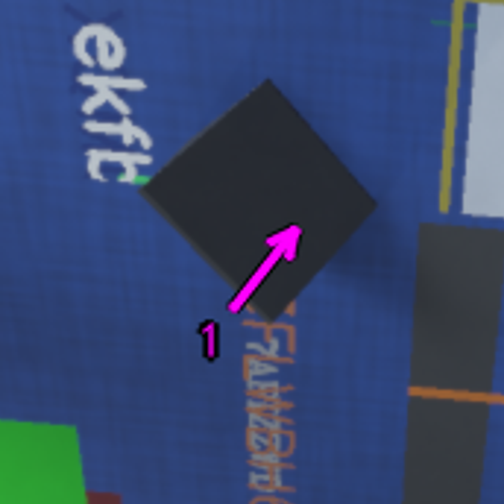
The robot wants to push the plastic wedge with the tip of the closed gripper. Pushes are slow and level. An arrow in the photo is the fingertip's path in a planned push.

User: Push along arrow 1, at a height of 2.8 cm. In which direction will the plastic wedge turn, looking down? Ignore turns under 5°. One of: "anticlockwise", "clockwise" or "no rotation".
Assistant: anticlockwise

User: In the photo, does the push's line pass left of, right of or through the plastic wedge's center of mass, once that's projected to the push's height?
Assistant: Right of it

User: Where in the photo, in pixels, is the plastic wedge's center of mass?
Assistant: (262, 198)

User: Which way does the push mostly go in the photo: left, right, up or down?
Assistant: up

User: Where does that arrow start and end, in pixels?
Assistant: From (233, 307) to (294, 230)
